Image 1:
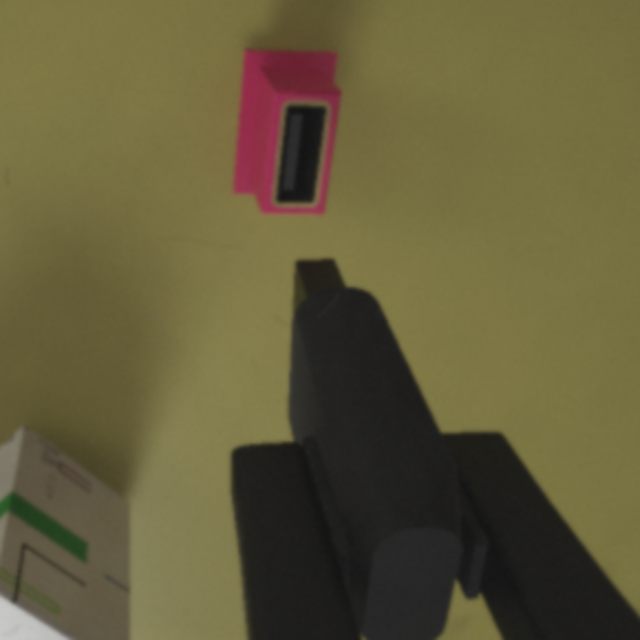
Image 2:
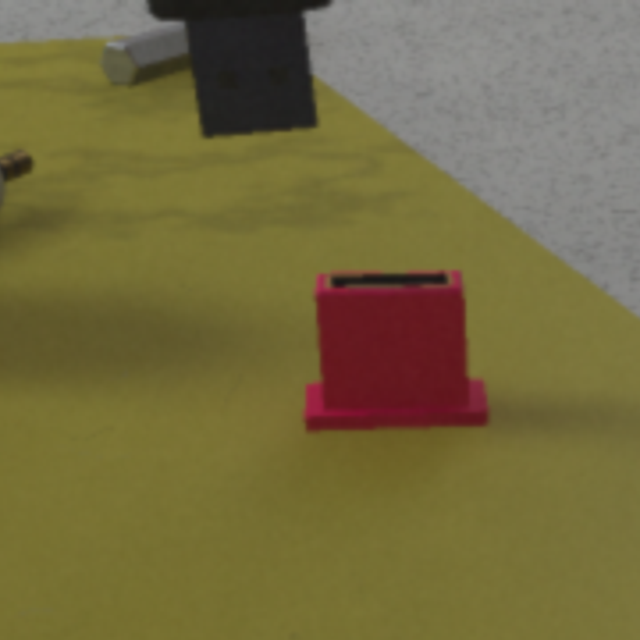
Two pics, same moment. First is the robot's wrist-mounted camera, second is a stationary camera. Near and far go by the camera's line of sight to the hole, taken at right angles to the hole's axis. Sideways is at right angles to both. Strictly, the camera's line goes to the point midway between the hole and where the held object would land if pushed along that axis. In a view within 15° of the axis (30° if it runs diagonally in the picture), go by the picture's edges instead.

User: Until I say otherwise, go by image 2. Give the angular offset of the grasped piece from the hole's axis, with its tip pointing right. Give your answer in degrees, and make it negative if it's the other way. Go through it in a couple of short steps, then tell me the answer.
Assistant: Tip at (259, 129)
10 mm back along its center line: (246, 30)
If it were straight, that would be at (251, 30)
The difference has a component of 5.8 px left
At about 9.94 px/mm, that's 5.8 / 9.94 = 0.6 mm
Its back end leans asin(0.6 / 10) = 3° that way, so its tip points right
=> 3
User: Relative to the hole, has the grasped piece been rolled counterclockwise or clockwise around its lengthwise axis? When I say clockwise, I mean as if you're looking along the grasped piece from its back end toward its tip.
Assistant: Counterclockwise
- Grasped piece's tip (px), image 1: (311, 304)
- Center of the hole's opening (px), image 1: (300, 155)
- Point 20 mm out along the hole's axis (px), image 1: (335, 214)
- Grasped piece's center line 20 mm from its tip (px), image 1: (348, 412)
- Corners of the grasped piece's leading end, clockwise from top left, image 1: (294, 258), (335, 256), (328, 347), (290, 348)
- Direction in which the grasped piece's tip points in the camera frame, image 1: [-0.01, -0.54, 0.84]
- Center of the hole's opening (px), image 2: (389, 280)
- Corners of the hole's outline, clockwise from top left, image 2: (331, 275), (446, 273), (448, 285), (330, 287)
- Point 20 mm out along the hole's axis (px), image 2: (378, 90)
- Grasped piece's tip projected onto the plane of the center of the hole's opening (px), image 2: (272, 282)
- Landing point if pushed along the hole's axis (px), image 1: (288, 248)
